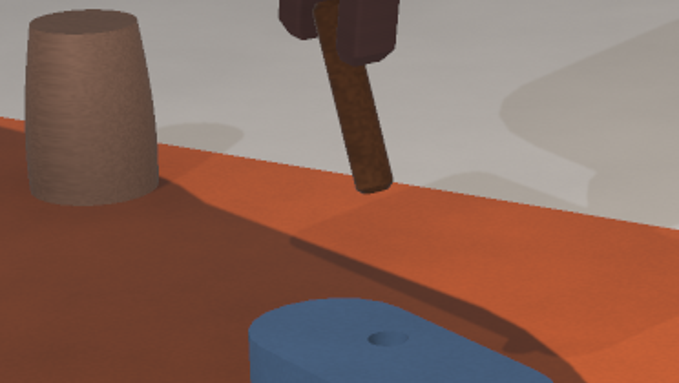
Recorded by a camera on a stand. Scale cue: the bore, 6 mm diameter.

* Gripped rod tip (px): (376, 191)
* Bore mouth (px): (388, 338)
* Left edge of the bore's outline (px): (367, 339)
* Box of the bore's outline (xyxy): [367, 331, 408, 346]
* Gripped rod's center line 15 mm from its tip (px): (351, 88)
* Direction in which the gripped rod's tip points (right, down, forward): [0.22, 0.97, 0.10]
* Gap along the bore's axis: 23.3 mm
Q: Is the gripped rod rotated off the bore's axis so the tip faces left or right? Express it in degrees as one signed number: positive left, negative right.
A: -12
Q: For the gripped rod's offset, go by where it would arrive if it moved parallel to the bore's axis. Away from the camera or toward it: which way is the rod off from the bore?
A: toward
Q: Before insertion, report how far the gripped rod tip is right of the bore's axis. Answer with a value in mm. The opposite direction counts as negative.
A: -1.1
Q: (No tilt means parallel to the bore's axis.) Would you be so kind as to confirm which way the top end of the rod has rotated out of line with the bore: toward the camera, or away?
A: Away
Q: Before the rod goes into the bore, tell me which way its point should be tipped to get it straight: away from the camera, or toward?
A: Away
